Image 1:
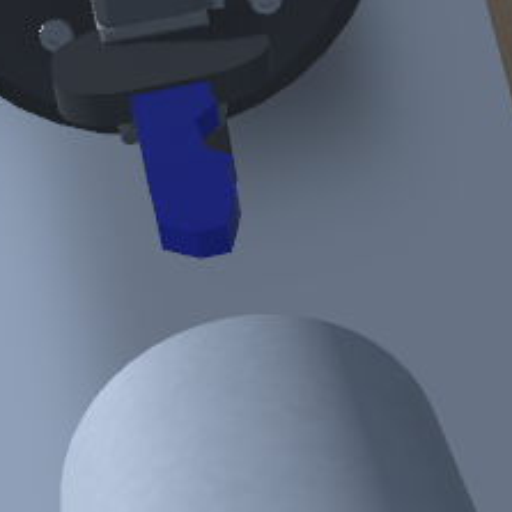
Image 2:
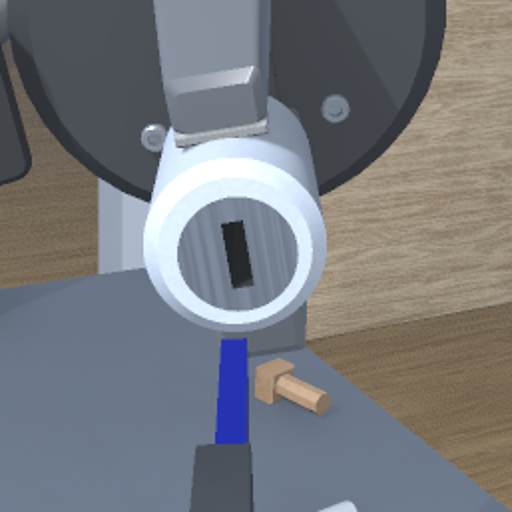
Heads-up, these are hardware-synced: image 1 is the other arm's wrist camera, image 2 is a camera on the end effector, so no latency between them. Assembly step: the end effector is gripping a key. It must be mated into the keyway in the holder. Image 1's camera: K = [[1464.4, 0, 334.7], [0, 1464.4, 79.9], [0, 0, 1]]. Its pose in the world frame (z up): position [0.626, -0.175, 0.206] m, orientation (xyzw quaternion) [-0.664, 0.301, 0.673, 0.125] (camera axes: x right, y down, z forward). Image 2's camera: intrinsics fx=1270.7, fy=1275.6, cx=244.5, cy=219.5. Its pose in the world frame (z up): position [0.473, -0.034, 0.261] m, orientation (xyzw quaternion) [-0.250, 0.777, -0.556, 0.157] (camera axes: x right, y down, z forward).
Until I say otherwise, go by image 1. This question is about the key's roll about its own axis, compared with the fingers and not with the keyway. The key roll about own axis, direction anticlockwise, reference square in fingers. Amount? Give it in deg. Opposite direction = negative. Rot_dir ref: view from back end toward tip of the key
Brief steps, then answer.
Across its tip, its midline runs from (198, 245) to (229, 239)
Square in the fingers, that would run from (198, 245) to (229, 239)
So it's rolled about 0°
So: 0

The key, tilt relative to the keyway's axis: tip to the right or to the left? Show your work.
Tip at (214, 242)
50 mm back along its center line: (155, 42)
If it were straight, that would be at (173, 40)
The difference has a component of 18.2 px to the left
At about 9.49 px/mm, that's 18.2 / 9.49 = 1.9 mm
Its back end leans asin(1.9 / 50) = 2° that way, so its tip points to the right
So: right

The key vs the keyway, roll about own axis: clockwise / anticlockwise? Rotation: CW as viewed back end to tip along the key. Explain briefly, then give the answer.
Across its tip, its midline runs from (198, 245) to (229, 239)
Matched to the keyway, that would run from (198, 243) to (229, 241)
So it's rolled about 8° clockwise
So: clockwise

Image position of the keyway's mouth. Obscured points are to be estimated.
(260, 471)

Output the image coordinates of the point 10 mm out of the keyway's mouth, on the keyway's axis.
(241, 378)

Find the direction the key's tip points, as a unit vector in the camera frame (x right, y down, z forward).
[0.20, 0.32, -0.93]

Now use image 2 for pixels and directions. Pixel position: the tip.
(235, 366)

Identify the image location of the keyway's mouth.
(237, 254)

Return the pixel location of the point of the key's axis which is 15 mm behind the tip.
(233, 439)

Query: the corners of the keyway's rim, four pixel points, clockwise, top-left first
(220, 223), (242, 220), (254, 285), (232, 289)

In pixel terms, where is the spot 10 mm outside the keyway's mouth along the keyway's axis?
(237, 287)

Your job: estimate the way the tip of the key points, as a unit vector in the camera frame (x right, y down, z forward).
[0.00, -0.28, 0.96]

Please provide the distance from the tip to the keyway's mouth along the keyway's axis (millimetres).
29.6 mm

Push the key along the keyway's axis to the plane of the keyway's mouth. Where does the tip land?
(237, 254)

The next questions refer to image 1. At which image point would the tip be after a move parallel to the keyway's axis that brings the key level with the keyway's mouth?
(260, 470)

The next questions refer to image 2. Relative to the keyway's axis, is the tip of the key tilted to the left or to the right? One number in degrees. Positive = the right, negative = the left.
0
